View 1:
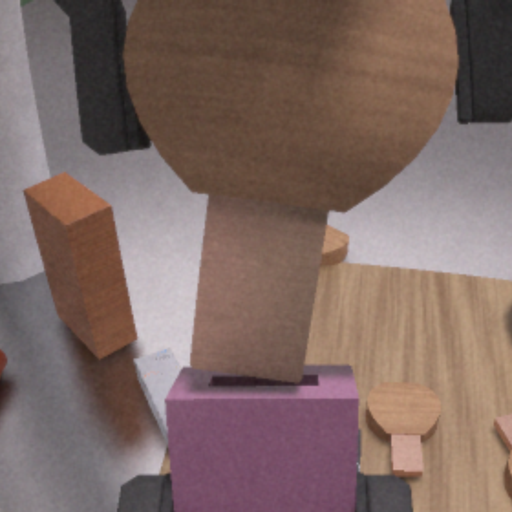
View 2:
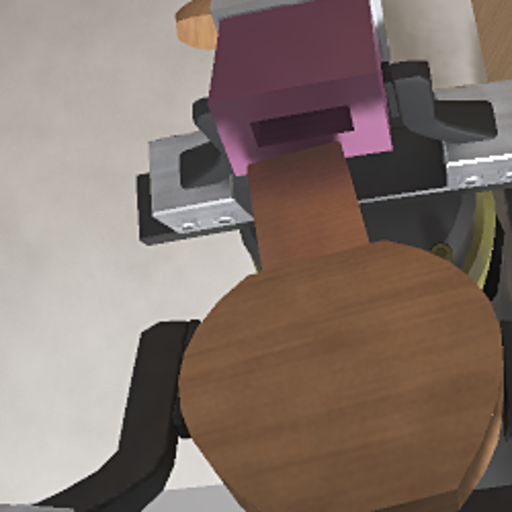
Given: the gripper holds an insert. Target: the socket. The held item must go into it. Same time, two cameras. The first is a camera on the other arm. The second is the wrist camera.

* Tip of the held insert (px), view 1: (246, 370)
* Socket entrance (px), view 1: (264, 380)
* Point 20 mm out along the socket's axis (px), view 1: (261, 229)
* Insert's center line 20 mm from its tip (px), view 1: (268, 212)
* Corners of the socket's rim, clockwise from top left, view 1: (212, 375), (318, 375), (318, 386), (207, 386)
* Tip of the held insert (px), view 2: (296, 163)
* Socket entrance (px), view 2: (302, 126)
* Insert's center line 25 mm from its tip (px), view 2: (324, 293)
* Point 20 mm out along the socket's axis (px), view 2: (302, 227)
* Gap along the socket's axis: 2.7 mm
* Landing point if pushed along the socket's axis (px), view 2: (296, 150)
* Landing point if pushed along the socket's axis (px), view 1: (247, 390)

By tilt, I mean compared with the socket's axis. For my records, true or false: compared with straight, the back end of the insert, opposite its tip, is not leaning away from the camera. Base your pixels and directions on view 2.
True

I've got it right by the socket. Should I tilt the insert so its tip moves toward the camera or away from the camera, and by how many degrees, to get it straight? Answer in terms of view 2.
Tip toward the camera, 1.6°

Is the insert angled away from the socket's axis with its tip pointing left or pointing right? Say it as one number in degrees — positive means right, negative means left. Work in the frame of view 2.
-8.4

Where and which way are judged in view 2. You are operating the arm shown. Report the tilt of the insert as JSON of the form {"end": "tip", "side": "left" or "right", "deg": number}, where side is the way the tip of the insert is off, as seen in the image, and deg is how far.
{"end": "tip", "side": "left", "deg": 8.4}

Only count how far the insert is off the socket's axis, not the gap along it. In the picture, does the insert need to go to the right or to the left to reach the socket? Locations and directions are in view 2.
It needs to go to the right.

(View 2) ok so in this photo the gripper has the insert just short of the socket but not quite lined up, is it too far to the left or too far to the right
too far to the left

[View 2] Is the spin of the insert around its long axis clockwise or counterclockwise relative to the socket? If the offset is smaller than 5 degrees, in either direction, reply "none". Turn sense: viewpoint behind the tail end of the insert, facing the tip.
none

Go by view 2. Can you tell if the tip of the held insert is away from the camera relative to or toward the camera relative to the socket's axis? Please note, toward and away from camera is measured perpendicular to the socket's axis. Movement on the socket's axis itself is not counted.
Away

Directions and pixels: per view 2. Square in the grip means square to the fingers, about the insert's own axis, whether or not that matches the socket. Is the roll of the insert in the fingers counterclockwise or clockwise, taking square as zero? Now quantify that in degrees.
Counterclockwise, 7.1 degrees
